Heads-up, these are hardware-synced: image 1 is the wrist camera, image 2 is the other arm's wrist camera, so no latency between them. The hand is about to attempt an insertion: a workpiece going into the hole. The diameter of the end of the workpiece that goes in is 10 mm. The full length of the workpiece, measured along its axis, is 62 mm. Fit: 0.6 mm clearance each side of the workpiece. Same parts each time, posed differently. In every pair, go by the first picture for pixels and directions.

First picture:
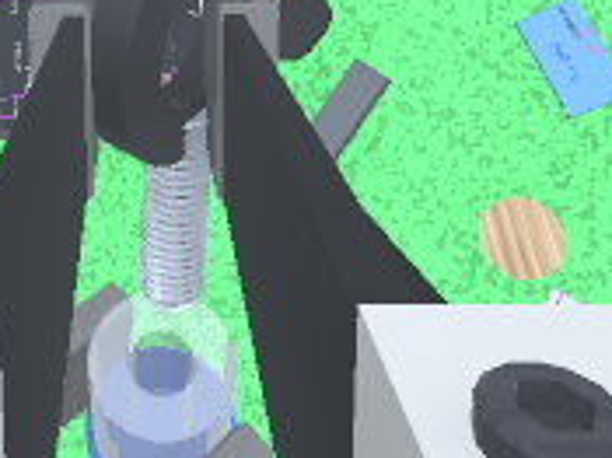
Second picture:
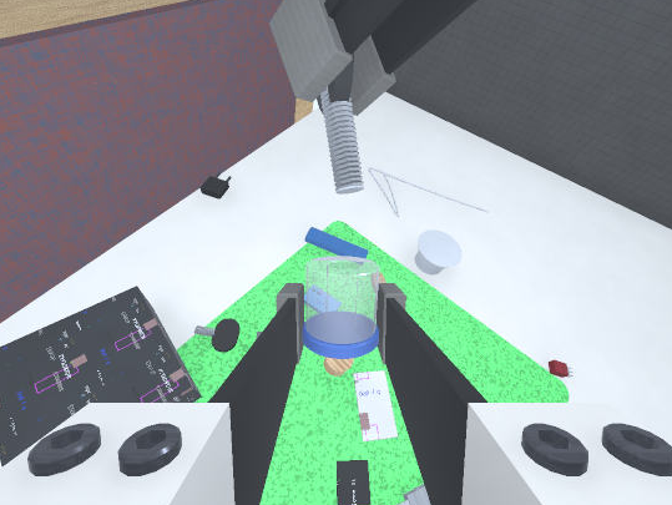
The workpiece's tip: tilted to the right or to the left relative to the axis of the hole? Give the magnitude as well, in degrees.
Left, 1 degree
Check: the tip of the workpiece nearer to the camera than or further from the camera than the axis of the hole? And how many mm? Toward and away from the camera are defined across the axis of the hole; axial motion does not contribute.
Nearer, 1.1 mm

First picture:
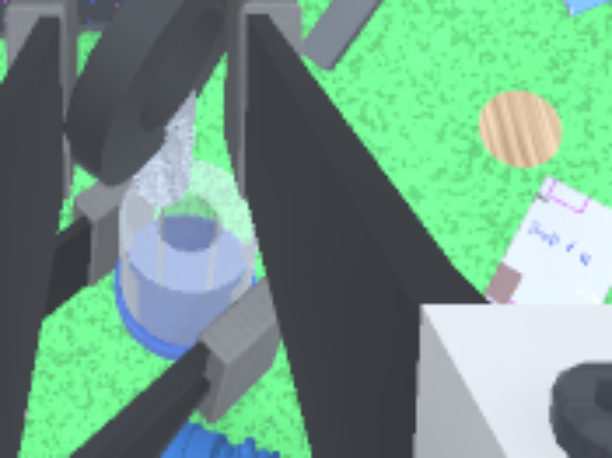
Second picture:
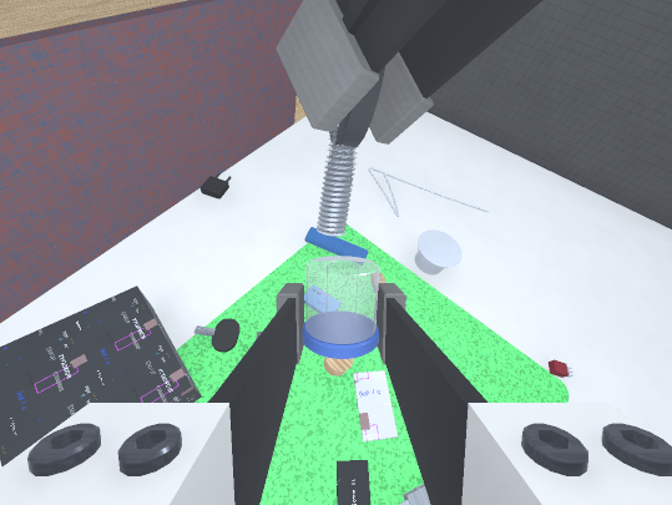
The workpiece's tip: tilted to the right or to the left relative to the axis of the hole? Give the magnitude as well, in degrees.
0 degrees
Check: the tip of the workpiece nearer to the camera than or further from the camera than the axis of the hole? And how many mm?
Further, 1.0 mm

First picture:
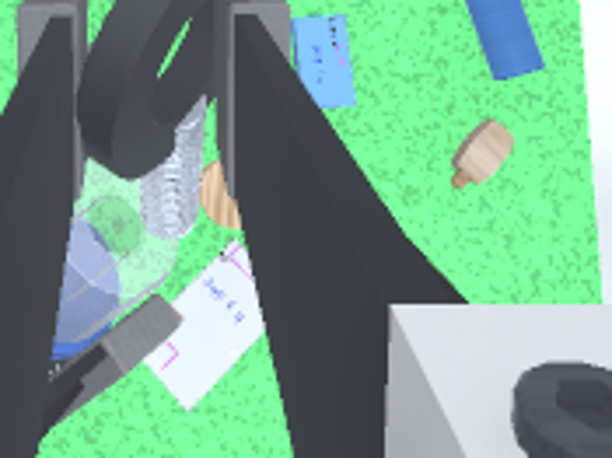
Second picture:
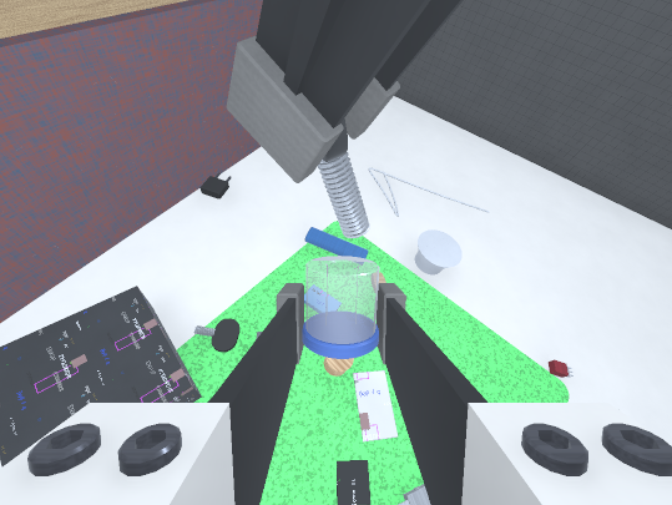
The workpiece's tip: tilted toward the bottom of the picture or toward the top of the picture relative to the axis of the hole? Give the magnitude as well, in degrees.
Down, 21 degrees
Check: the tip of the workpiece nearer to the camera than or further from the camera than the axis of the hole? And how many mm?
0.0 mm

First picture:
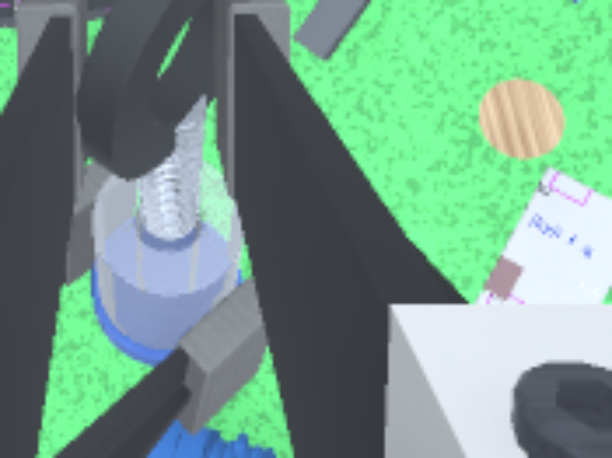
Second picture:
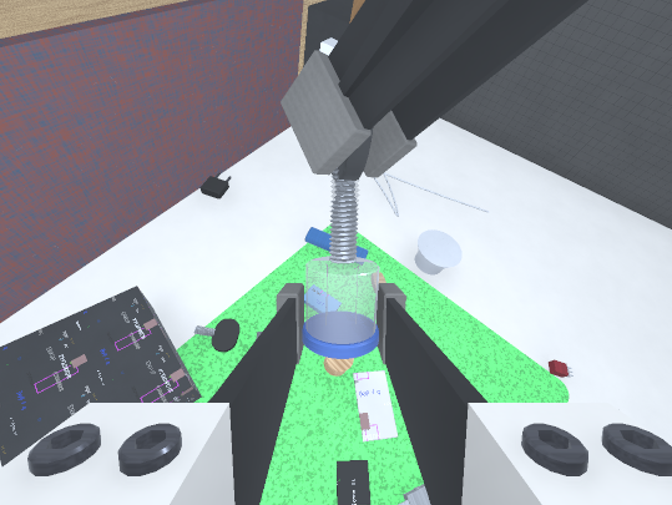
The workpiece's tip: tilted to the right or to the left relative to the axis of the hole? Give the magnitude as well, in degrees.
0 degrees
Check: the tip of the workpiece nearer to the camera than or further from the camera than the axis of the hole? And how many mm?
0.0 mm
